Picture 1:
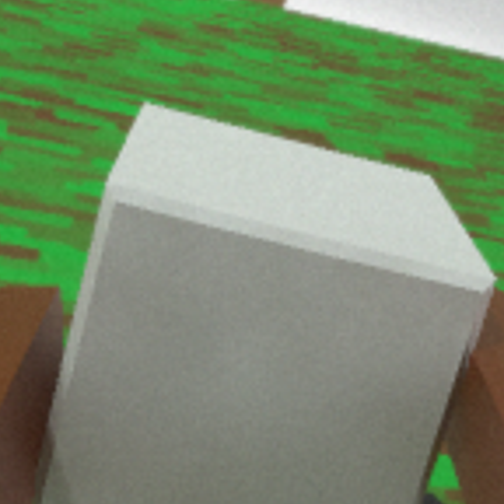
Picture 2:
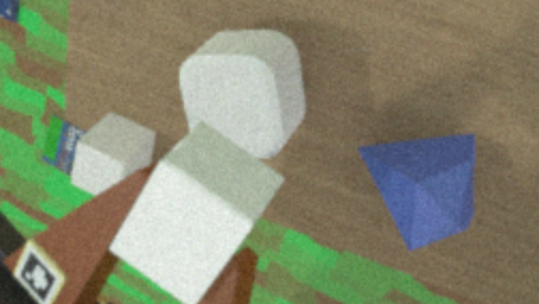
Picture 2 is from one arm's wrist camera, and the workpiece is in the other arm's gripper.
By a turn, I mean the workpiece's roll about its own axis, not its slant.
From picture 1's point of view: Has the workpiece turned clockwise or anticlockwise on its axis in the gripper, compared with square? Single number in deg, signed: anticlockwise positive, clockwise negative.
-15
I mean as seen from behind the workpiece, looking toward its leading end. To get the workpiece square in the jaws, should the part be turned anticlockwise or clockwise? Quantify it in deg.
15° anticlockwise
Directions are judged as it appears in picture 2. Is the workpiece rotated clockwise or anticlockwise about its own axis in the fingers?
anticlockwise
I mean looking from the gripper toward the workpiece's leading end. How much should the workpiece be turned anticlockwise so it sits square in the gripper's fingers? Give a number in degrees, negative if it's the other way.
15
